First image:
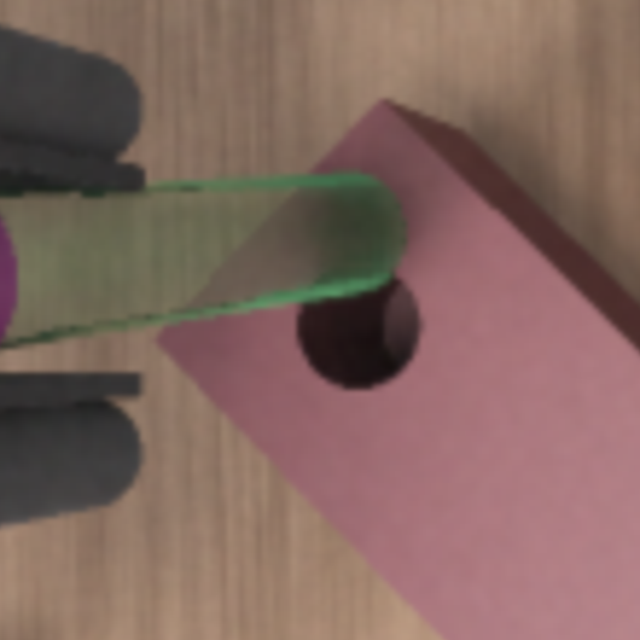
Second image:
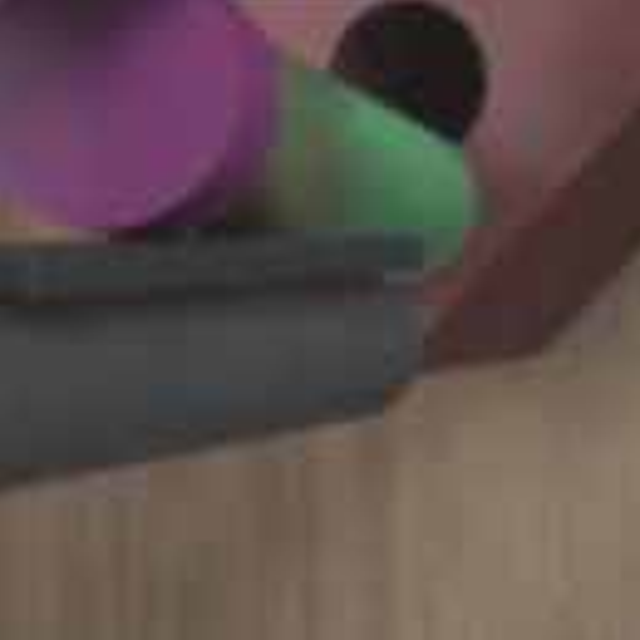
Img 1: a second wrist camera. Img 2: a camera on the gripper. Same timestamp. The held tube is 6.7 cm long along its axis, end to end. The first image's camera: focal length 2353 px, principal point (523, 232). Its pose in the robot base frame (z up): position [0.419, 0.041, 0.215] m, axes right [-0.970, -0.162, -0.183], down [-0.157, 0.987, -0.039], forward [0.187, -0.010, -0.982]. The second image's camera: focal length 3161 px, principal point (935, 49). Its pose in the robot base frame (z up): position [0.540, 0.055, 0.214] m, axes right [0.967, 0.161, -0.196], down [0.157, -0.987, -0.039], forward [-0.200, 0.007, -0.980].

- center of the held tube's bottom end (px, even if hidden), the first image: (356, 231)
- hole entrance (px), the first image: (358, 325)
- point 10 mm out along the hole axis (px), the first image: (326, 325)
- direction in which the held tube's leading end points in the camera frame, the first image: [0.36, -0.04, 0.93]
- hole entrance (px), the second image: (407, 81)
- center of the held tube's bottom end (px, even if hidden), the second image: (399, 204)
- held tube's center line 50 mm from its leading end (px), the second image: (202, 126)
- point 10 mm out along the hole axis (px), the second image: (347, 76)
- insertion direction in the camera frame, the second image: [0.20, 0.04, 0.98]
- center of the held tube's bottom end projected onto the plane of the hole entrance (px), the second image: (405, 204)
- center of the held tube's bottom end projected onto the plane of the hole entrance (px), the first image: (359, 232)
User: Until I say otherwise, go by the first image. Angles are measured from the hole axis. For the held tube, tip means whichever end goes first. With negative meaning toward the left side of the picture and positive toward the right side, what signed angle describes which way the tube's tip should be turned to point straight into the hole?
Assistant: -10°
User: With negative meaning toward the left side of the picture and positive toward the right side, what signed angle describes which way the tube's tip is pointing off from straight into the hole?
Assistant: +10°
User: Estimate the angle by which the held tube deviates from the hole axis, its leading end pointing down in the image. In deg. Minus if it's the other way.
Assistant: -5
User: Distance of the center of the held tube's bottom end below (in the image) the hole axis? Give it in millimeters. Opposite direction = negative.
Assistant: -8
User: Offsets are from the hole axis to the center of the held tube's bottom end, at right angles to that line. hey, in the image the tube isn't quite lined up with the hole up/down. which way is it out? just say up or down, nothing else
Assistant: up
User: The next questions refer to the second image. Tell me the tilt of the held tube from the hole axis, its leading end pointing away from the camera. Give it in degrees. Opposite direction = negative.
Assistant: 10
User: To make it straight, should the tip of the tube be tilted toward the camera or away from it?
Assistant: The tip should be tilted 10° toward the camera.
